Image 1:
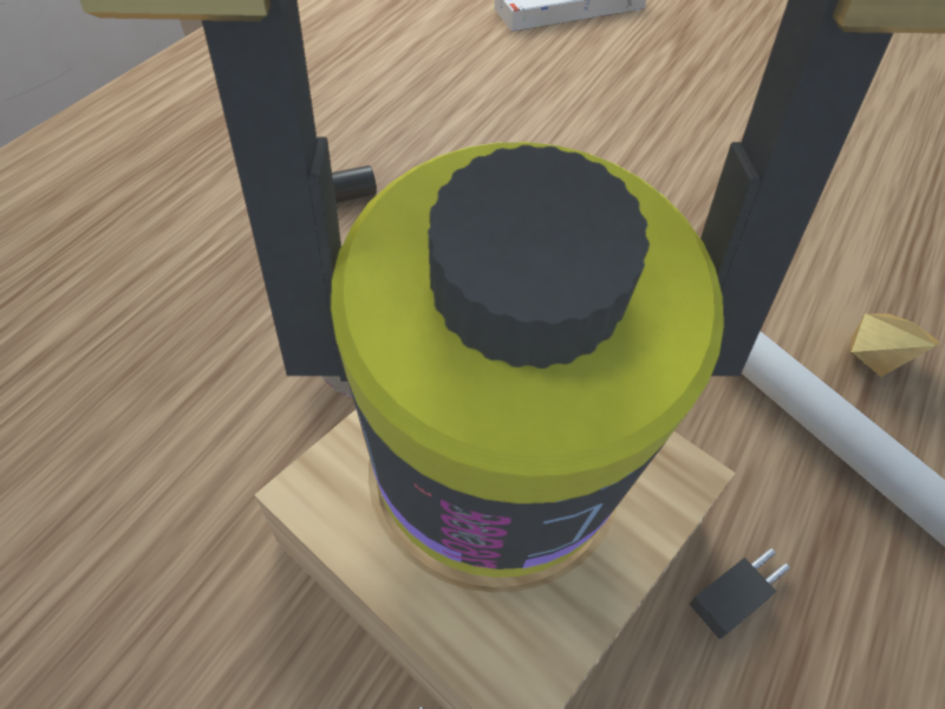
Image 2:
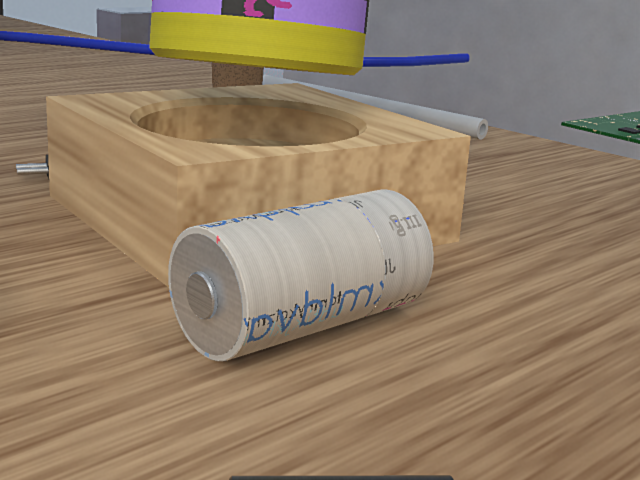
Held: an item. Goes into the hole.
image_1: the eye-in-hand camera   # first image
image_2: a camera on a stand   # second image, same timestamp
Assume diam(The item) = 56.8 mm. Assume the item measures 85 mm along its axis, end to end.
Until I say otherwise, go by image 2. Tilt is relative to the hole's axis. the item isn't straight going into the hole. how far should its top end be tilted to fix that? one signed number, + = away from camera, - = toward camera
-9°

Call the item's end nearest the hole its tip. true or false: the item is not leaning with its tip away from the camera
true

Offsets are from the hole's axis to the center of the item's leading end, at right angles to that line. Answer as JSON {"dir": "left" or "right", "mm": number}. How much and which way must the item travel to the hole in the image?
{"dir": "left", "mm": 1.3}

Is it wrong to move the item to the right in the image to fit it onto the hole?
Yes

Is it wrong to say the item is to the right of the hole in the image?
No

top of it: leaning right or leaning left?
right

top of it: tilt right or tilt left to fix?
left

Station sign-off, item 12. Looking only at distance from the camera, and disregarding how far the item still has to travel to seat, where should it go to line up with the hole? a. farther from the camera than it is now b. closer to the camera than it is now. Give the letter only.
b

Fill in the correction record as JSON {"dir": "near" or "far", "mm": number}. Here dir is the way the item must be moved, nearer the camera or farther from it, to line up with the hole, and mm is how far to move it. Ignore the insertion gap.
{"dir": "near", "mm": 3.6}
